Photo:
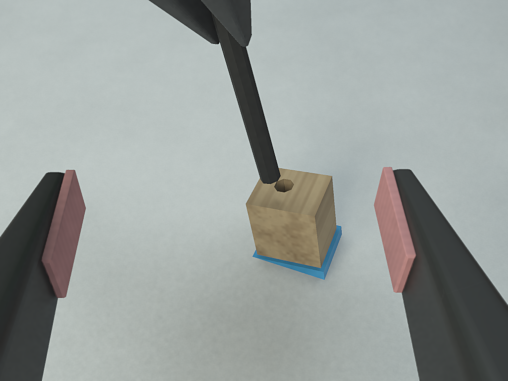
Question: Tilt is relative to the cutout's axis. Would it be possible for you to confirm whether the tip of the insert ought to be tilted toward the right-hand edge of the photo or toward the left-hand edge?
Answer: It ought to be tilted toward the left-hand edge.

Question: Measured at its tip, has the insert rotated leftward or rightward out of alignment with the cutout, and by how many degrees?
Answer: Rightward, 5°

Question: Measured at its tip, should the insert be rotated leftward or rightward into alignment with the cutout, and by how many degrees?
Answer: Leftward, 5°

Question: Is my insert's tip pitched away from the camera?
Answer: No.

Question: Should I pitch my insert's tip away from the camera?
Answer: Yes.

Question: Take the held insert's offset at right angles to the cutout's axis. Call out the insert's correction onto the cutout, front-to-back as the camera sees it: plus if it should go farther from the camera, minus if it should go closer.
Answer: +10.4 mm

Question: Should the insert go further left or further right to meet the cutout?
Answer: right
